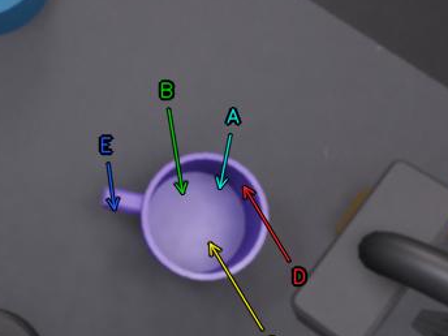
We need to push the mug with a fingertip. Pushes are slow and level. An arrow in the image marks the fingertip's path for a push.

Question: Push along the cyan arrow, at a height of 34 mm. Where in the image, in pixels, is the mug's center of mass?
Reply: [190, 217]

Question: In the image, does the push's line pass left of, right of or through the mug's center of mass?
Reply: Right of it

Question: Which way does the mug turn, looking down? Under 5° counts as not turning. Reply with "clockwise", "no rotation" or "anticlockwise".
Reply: clockwise
